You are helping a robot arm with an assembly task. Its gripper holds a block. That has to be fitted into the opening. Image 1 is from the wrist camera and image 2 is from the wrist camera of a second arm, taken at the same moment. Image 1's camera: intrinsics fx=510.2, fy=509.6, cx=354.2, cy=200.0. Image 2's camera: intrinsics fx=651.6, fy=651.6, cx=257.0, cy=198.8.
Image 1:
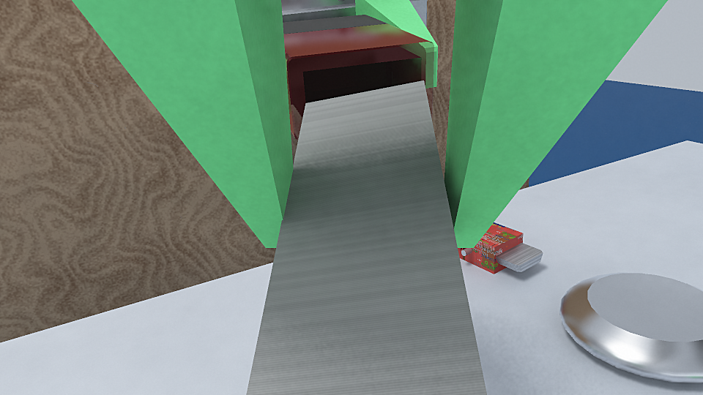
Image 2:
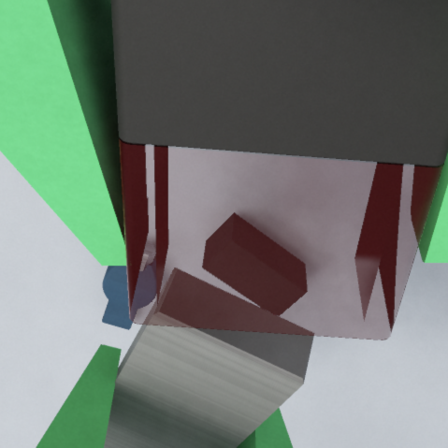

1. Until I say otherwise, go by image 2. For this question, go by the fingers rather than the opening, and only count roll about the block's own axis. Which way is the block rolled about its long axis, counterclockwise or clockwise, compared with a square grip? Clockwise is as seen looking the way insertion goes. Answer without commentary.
counterclockwise
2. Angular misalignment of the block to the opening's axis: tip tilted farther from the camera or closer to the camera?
closer
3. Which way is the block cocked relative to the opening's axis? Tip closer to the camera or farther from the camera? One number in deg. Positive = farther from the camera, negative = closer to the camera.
-9
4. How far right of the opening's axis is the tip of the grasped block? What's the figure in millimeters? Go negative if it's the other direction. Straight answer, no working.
-2.9
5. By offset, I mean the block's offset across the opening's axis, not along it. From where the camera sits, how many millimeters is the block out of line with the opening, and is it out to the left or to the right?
2.9 mm, to the left
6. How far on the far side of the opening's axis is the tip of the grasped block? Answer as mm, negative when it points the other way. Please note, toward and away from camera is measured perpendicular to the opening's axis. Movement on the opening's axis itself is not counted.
1.0
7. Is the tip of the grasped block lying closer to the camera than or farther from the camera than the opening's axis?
farther
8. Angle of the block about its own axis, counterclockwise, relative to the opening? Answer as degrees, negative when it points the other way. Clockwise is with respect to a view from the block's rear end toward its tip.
11
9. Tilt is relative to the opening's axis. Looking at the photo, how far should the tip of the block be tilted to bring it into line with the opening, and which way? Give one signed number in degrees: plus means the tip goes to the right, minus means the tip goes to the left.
-19°
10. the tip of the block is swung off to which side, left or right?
right
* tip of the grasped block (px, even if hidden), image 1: [368, 110]
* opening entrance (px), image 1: [365, 91]
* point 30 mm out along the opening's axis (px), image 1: [412, 131]
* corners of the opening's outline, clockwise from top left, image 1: [302, 71], [421, 57], [420, 109], [308, 126]
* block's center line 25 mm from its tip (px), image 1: [368, 174]
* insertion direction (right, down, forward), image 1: [-0.29, -0.44, 0.85]
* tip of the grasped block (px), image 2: [239, 322]
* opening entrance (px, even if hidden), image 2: [261, 281]
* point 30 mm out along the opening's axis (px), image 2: [247, 399]
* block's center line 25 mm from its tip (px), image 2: [190, 385]
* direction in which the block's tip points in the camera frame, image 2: [0.39, -0.61, -0.69]
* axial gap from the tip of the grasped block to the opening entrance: 10.9 mm
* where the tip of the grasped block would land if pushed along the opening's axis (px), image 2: [243, 275]
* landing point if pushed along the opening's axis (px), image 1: [354, 98]
